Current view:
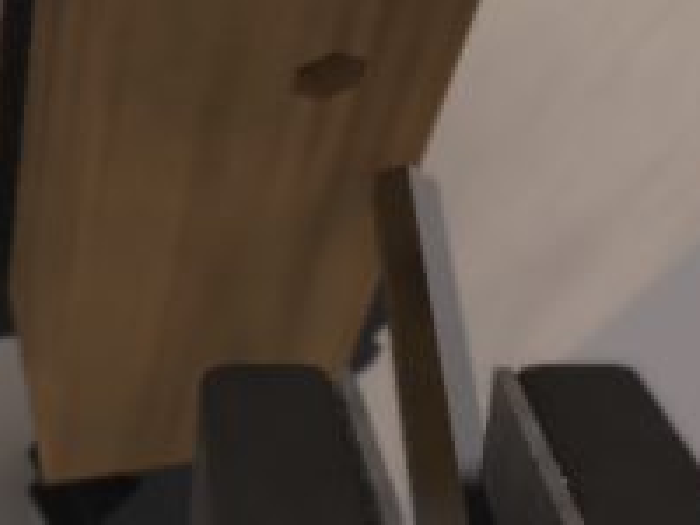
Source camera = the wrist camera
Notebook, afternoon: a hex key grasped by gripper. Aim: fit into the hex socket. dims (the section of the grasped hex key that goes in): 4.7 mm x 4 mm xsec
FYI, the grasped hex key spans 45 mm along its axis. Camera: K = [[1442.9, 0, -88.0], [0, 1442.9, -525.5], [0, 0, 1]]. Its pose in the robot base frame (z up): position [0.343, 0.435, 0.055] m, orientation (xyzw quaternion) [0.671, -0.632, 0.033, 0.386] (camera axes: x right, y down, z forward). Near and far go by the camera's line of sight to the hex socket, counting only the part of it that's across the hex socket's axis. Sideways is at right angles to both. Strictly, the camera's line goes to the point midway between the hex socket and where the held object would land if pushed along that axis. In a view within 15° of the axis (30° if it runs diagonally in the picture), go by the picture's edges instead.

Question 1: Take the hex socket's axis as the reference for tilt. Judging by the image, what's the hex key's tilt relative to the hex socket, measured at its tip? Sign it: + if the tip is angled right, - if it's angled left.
11°

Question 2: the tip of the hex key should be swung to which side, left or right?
left

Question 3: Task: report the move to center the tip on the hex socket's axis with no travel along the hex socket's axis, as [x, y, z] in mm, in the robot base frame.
[7.7, 7.1, -2.4]

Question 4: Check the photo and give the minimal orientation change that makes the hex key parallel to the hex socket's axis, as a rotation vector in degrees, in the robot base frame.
[21, -8, 6]

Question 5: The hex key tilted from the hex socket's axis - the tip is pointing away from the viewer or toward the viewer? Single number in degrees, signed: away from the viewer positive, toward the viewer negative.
20

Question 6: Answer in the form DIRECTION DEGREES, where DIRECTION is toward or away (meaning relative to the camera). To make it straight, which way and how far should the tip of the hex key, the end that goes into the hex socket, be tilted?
toward 20

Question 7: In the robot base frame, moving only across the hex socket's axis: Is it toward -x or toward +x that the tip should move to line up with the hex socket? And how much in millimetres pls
+x, 8 mm

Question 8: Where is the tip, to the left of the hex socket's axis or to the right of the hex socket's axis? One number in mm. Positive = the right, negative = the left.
2

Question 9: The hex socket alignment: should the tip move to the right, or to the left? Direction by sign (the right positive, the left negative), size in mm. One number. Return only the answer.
-2

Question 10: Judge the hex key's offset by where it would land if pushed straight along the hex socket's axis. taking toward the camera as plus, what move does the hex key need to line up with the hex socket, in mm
+11 mm

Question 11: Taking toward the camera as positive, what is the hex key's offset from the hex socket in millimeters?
-11 mm

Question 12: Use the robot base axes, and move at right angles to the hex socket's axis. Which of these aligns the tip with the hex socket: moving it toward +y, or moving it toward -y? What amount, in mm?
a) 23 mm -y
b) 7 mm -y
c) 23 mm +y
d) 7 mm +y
d

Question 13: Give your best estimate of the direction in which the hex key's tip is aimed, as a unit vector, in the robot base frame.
[-0.07, -0.70, -0.71]
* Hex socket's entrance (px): (329, 76)
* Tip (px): (403, 186)
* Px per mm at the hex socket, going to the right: 15.4
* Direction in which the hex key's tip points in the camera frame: [0.19, -0.35, 0.92]
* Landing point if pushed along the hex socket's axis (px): (385, 145)
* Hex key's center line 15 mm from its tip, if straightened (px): (507, 430)
